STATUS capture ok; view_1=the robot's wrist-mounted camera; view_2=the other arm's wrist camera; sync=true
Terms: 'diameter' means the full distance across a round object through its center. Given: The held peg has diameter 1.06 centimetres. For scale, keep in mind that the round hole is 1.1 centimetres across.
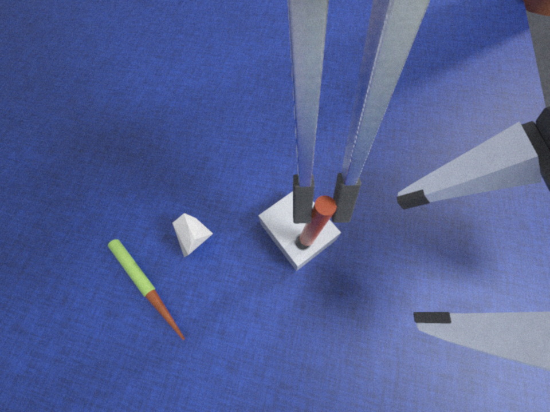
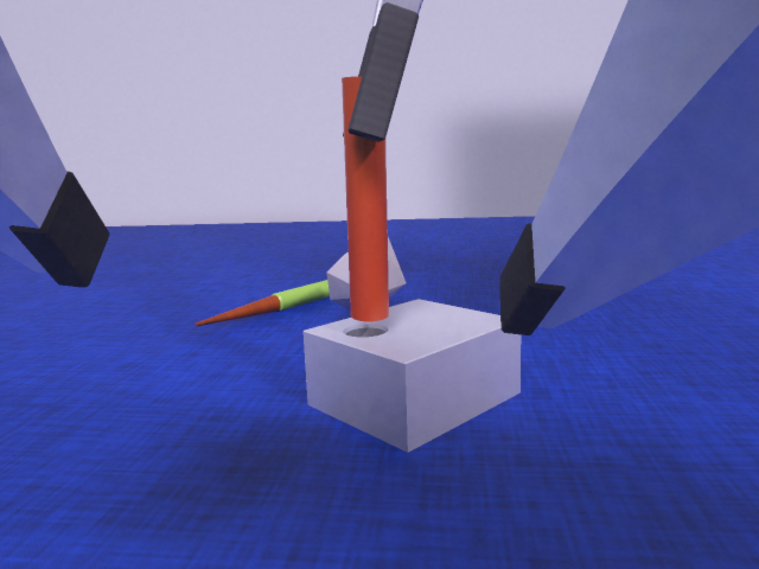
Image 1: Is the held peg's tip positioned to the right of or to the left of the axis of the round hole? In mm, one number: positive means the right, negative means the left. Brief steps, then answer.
Tip at (307, 238), round hole at (302, 241)
Gap along the axis ≈ 5.1 mm
Pushed straight in, it lands at (306, 240)
Its miss has a component of 4.0 px to the right
Scale that way ≈ 1.38 px/mm
Offset = 4.0 / 1.38 = 2.9 mm
Final answer: 2.9

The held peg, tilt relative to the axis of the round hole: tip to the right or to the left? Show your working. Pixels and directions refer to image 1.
Tip at (307, 238)
50 mm back along its center line: (320, 213)
If it were straight, that would be at (313, 214)
The difference has a component of 7.3 px to the right
At about 1.9 px/mm, that's 7.3 / 1.9 = 3.8 mm
Its tail end leans asin(3.8 / 50) = 4° that way, so its tip points to the left
Final answer: Left

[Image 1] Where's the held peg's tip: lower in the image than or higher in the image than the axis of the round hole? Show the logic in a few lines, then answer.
Tip at (307, 238), round hole at (302, 241)
Gap along the axis ≈ 5.1 mm
Pushed straight in, it lands at (306, 240)
Its miss has a component of 1.5 px toward the top of the picture
Scale that way ≈ 1.35 px/mm
Offset = 1.5 / 1.35 = 1.1 mm
Final answer: Higher
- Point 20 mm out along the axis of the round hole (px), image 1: (304, 234)
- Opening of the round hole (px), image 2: (365, 330)
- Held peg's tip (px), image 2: (369, 315)
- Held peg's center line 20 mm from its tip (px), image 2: (367, 243)
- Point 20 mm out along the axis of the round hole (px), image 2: (362, 260)
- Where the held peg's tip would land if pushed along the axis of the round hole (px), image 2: (370, 333)

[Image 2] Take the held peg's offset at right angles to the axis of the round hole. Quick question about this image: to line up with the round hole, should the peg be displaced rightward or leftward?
It should be displaced leftward.

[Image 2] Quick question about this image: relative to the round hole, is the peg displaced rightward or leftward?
It's displaced rightward.
